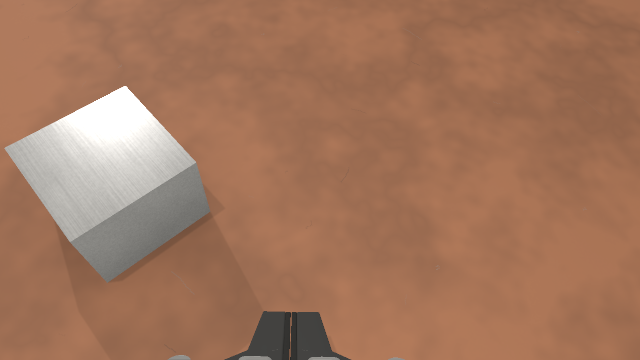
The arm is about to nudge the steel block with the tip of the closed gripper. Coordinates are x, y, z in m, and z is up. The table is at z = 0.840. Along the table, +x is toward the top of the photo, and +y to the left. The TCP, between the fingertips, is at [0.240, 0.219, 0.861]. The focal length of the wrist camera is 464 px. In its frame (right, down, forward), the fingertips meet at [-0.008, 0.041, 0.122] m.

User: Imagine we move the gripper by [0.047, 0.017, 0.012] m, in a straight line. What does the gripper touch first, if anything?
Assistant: Nothing

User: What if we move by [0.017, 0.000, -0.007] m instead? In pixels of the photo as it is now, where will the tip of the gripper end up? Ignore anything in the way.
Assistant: [292, 283]

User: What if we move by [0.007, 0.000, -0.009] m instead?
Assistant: [291, 318]

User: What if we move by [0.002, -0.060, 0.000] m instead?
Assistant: [511, 330]
